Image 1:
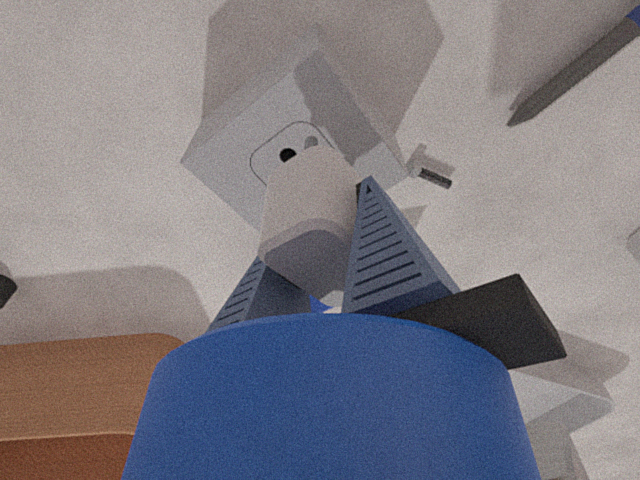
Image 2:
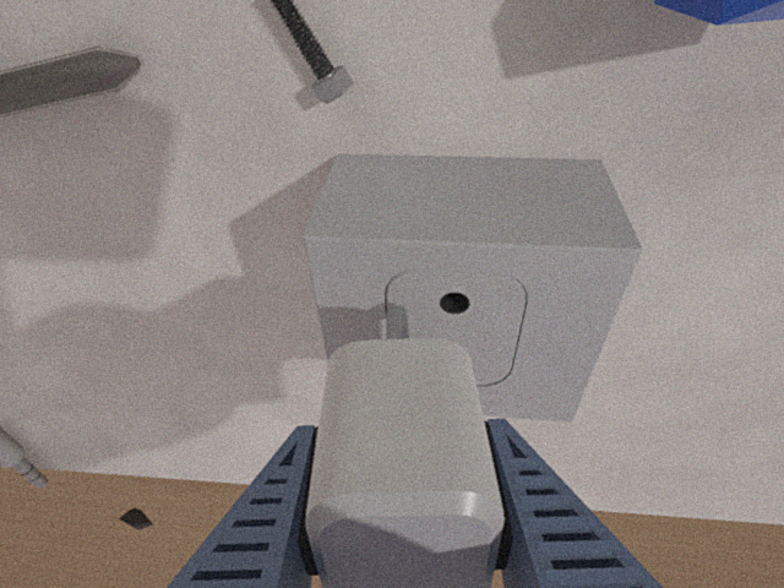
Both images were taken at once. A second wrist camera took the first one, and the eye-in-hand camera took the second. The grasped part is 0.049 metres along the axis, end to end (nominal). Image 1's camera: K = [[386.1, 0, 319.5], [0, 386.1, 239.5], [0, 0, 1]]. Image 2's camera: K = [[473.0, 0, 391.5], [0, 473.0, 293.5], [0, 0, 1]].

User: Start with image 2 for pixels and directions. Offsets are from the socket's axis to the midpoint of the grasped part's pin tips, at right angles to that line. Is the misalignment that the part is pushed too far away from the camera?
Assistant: Yes
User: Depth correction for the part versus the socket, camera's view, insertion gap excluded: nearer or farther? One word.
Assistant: nearer
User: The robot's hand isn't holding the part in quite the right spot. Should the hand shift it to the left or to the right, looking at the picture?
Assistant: It should shift it to the right.
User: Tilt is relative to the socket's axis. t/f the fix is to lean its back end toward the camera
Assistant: false
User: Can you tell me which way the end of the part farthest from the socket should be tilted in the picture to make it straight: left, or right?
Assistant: Left
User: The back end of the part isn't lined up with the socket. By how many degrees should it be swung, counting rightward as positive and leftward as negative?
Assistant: -6.9°
